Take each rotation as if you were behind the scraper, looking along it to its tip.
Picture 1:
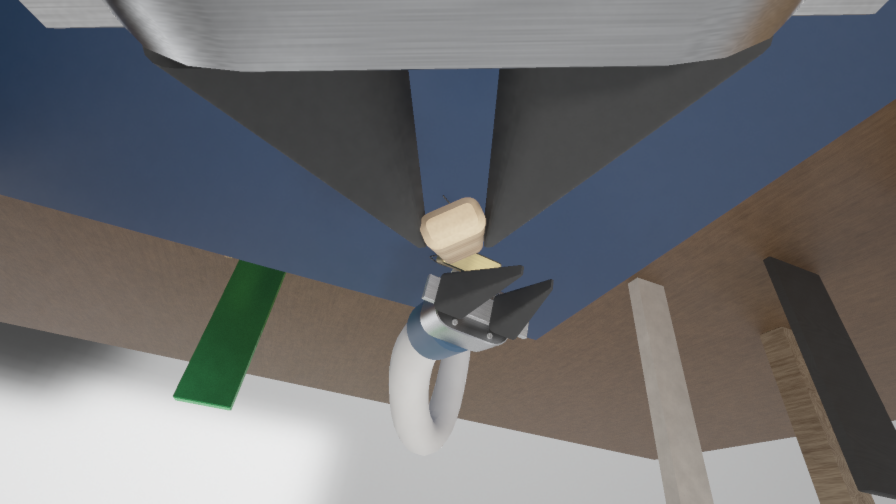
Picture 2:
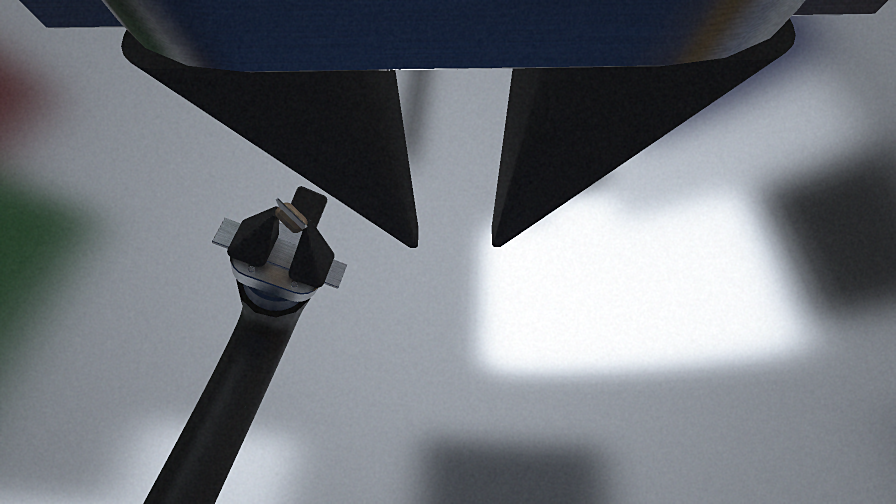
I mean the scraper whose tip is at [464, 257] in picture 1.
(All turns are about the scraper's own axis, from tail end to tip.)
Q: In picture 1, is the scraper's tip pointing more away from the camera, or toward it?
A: Away
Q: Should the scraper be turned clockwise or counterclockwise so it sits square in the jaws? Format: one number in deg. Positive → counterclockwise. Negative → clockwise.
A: -22.8
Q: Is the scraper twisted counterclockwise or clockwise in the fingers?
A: Counterclockwise
